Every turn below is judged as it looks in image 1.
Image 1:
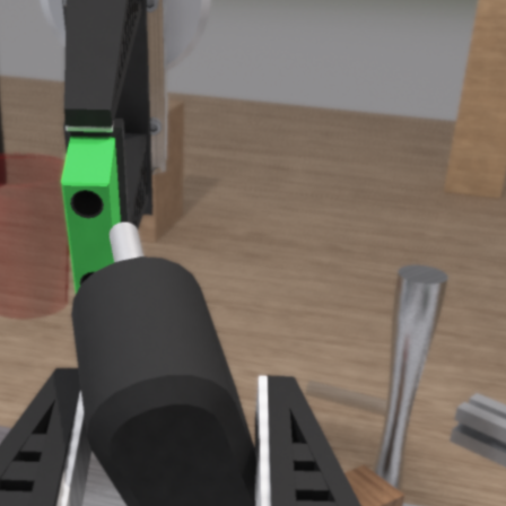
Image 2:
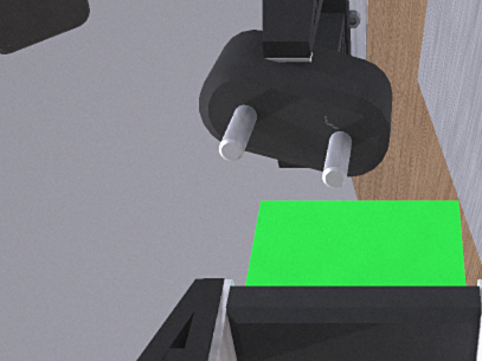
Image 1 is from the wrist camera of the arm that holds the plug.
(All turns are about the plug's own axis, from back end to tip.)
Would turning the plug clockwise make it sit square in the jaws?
yes

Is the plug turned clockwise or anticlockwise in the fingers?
anticlockwise
